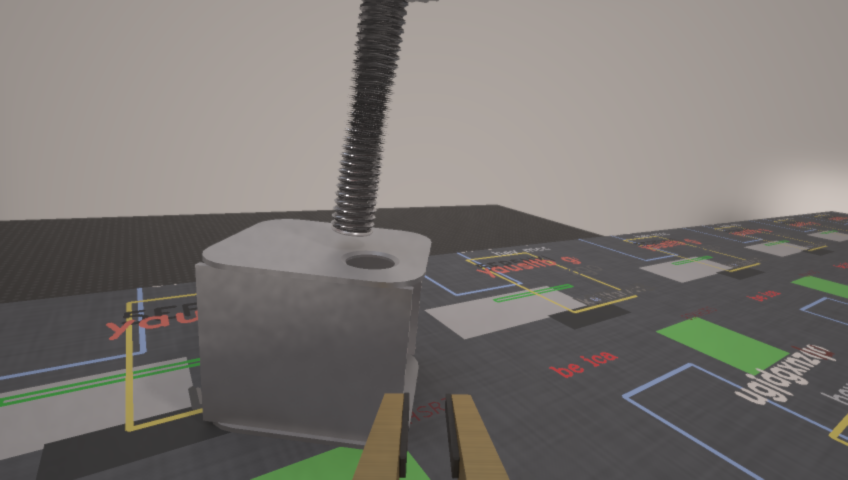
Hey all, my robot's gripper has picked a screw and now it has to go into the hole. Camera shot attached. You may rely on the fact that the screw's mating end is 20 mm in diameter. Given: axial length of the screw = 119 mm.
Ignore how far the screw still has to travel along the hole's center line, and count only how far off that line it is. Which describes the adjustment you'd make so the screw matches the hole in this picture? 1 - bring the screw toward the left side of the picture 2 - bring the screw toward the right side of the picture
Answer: 2
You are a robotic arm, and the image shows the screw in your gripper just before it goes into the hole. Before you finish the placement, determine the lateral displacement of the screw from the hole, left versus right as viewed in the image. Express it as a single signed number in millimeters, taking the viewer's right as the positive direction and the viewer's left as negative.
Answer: -9.0 mm
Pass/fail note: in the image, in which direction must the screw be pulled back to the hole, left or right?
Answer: Right
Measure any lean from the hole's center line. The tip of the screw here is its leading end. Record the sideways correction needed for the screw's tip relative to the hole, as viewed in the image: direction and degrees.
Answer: Right, 5°
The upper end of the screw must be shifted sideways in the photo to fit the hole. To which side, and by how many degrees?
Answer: Left, 5°
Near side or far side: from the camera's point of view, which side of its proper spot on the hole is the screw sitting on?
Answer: Far side
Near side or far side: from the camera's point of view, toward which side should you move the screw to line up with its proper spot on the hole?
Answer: Near side
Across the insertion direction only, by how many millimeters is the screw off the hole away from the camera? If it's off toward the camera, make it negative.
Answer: +18.8 mm
